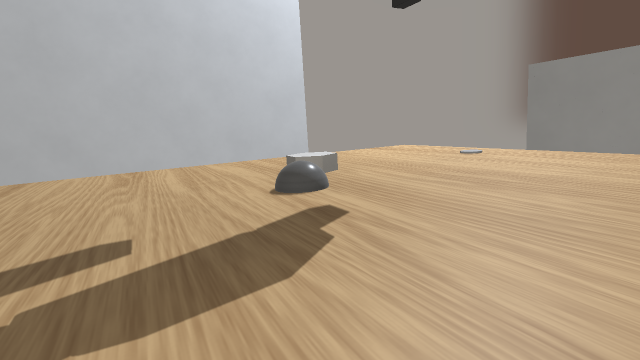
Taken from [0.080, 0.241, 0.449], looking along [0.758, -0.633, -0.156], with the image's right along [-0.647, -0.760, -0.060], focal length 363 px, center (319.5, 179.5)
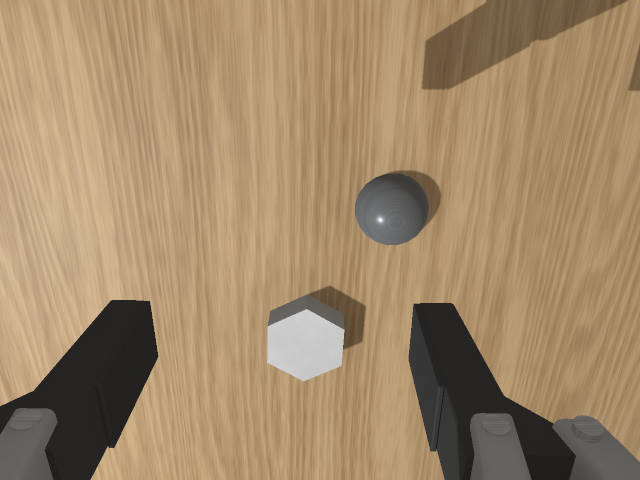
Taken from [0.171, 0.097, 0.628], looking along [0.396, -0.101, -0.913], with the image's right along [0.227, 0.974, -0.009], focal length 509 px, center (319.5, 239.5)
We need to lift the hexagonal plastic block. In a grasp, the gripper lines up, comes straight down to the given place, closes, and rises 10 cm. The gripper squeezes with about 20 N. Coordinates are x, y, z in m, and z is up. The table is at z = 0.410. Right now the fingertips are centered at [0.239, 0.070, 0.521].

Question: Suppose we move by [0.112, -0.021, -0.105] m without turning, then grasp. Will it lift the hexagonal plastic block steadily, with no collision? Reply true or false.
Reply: false

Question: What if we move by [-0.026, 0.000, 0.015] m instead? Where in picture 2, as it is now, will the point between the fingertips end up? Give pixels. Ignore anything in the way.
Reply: [244, 266]

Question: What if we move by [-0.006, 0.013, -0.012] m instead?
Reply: [328, 276]

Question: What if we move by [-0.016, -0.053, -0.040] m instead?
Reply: [118, 248]
